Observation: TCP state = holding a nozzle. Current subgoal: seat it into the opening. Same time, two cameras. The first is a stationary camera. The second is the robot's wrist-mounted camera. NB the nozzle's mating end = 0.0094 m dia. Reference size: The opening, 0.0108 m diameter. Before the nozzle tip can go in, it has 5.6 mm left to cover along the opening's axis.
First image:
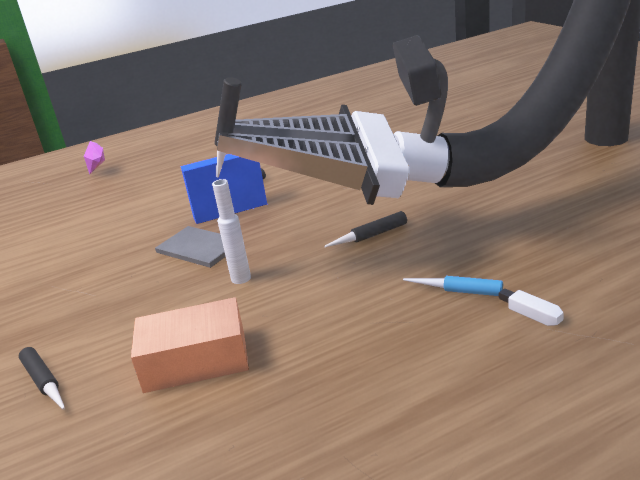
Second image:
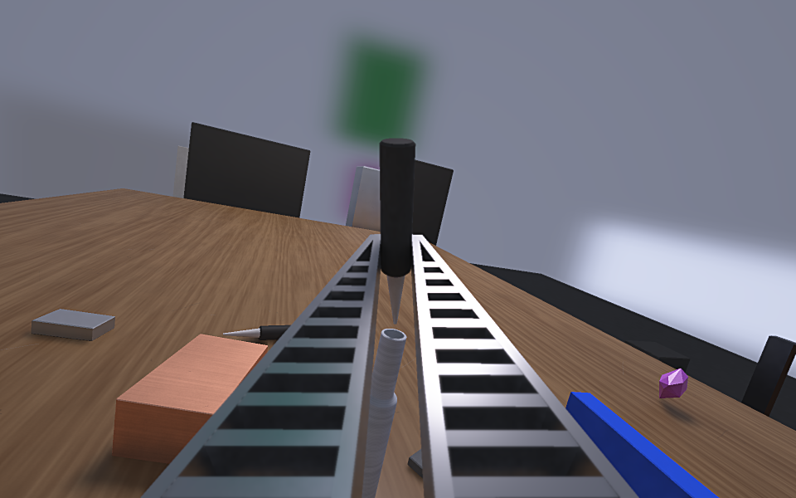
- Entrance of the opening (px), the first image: (219, 182)
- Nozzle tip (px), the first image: (217, 177)
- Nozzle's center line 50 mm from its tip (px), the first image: (225, 126)
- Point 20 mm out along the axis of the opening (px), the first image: (215, 161)
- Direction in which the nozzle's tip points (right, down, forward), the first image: [-0.22, 0.78, 0.59]
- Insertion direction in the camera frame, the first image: [0.13, 0.86, 0.49]
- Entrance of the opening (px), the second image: (394, 333)
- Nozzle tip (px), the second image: (395, 323)
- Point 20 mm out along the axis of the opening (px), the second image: (402, 297)
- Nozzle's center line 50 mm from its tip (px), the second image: (396, 236)
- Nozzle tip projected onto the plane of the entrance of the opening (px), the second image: (393, 333)
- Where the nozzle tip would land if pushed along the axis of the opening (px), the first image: (218, 182)
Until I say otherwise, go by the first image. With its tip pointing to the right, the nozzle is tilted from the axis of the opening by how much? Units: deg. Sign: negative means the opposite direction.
-18
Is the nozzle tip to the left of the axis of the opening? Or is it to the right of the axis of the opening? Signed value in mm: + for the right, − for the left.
-0.9
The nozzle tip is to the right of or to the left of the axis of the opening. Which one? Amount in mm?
Left, 0.9 mm
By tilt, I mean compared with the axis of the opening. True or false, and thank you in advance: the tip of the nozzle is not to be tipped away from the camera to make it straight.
True
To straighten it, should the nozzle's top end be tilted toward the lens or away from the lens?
Away from the lens, 12 degrees.
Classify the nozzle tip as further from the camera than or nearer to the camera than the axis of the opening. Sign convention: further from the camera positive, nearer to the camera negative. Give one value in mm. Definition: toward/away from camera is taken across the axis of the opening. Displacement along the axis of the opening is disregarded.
-0.5
